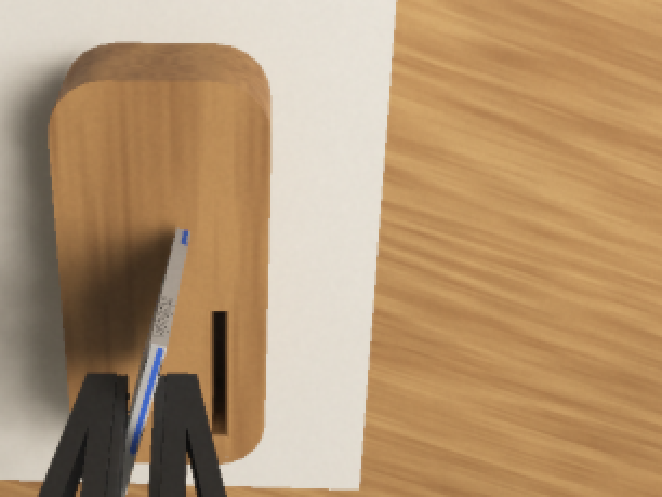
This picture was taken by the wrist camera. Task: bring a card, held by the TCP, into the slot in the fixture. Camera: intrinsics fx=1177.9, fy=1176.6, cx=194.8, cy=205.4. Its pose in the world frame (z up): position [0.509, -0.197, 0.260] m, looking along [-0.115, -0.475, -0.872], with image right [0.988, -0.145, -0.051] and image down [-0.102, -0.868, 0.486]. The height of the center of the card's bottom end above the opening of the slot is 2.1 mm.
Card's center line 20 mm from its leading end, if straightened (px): (154, 380)
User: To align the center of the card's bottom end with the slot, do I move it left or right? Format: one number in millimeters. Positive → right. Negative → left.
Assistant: 9.2
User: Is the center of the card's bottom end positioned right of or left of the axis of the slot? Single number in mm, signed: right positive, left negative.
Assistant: -9.2
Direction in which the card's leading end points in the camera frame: [0.09, -0.42, 0.90]
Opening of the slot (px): (218, 376)
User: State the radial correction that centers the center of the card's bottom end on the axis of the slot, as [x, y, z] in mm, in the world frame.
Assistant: [5.7, -16.9, 0.0]
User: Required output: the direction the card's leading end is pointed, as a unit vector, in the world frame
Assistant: [0.03, -0.07, -1.00]
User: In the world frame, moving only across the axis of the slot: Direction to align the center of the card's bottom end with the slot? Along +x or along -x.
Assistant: +x
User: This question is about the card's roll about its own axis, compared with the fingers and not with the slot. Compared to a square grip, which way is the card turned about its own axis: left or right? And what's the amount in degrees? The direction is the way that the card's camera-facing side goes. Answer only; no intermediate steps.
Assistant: 14° right
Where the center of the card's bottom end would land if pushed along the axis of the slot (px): (166, 290)
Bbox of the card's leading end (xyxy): [140, 227, 191, 364]
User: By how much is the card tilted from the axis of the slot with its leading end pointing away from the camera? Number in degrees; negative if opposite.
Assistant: 4
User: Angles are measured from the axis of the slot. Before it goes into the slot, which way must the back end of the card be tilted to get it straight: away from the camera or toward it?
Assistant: The back end must be tilted 4° away from the camera.
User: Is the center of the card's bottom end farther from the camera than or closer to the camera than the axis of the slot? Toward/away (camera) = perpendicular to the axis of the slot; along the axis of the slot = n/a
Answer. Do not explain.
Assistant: Closer
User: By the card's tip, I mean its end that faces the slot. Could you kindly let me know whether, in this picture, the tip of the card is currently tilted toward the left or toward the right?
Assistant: The tip is tilted toward the right.
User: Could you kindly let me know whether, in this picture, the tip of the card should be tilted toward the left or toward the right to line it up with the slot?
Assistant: The tip should be tilted toward the left.
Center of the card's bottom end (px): (165, 297)
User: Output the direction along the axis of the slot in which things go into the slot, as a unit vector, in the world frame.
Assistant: [0.00, 0.00, -1.00]
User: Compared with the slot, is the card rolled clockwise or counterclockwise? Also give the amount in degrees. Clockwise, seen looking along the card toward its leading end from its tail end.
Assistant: 14° clockwise
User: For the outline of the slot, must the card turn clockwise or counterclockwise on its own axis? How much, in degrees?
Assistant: 14° counterclockwise
